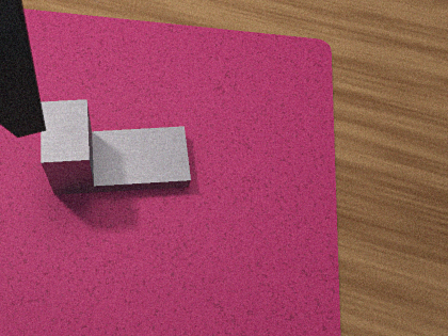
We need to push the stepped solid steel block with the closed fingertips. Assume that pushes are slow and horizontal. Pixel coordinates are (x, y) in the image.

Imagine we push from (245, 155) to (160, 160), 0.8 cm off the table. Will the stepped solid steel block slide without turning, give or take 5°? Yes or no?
Yes
